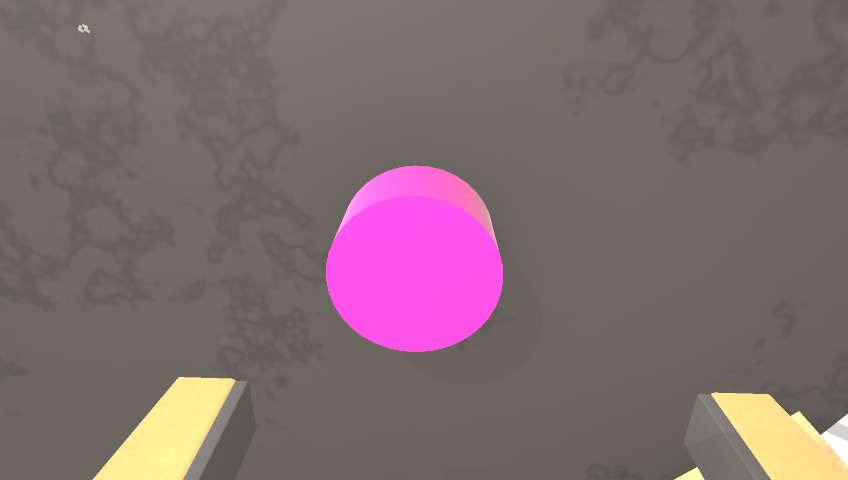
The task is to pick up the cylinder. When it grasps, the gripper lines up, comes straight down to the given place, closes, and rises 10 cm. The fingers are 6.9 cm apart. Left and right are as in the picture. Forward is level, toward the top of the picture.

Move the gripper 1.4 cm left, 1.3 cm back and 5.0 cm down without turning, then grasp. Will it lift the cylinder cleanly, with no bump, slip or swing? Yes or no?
Yes
